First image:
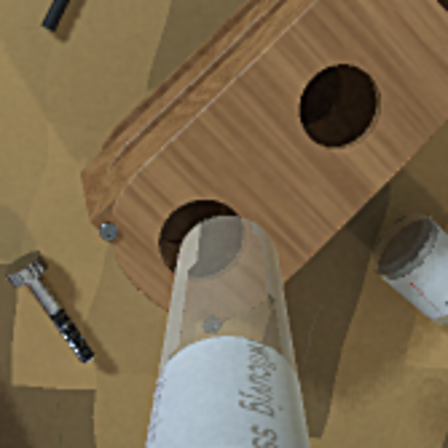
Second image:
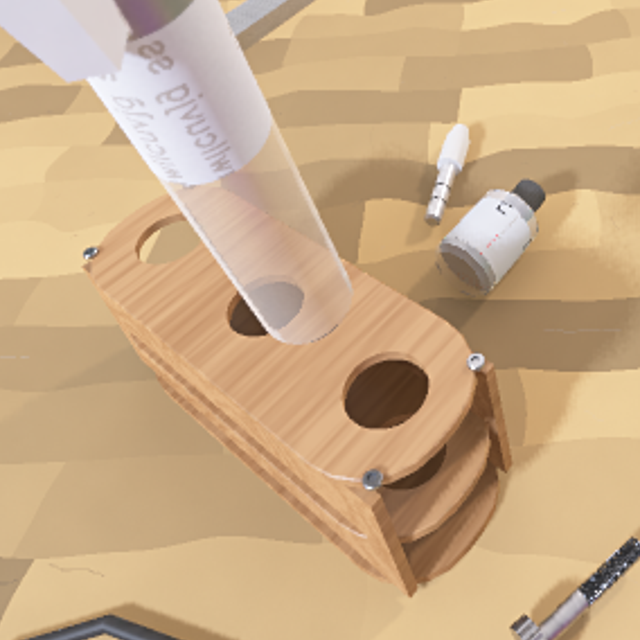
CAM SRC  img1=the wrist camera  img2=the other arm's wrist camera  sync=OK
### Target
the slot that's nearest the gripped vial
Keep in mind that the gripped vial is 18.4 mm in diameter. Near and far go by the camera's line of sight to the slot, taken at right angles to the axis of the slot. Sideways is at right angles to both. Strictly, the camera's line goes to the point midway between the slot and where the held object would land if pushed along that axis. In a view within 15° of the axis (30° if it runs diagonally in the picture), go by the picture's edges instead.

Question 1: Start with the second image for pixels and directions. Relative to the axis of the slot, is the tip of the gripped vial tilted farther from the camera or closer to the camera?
Farther

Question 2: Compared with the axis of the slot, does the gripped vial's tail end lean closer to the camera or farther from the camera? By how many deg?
12 degrees closer
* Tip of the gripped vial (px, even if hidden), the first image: (228, 260)
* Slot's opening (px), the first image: (202, 241)
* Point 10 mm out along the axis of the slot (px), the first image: (211, 255)
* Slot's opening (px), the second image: (385, 388)
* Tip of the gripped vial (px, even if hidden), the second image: (307, 302)
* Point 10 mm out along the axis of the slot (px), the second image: (376, 362)
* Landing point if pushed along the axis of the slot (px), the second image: (348, 404)
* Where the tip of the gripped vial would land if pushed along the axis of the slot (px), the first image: (193, 206)

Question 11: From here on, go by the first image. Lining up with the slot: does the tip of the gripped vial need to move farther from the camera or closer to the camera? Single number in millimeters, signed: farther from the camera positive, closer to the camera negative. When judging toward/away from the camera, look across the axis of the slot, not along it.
8.5

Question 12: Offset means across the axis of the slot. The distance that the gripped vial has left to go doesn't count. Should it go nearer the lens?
No
